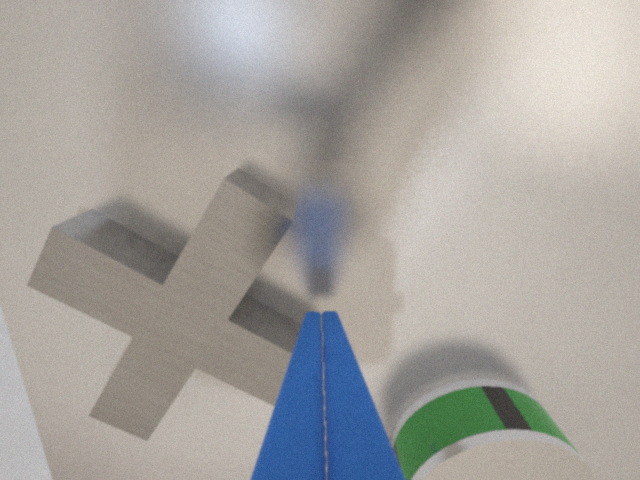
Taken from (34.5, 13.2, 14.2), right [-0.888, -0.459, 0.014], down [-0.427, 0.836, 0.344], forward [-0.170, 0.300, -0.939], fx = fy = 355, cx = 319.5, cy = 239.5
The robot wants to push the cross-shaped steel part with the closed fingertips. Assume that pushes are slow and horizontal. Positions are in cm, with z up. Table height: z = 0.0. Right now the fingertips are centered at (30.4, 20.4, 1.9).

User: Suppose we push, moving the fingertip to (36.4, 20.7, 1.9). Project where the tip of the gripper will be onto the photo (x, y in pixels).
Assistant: (179, 273)

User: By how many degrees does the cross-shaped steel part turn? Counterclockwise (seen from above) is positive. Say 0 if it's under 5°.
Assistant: 25

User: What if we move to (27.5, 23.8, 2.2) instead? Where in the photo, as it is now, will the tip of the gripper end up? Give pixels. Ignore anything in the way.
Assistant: (346, 414)

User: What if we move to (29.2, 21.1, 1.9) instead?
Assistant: (339, 351)
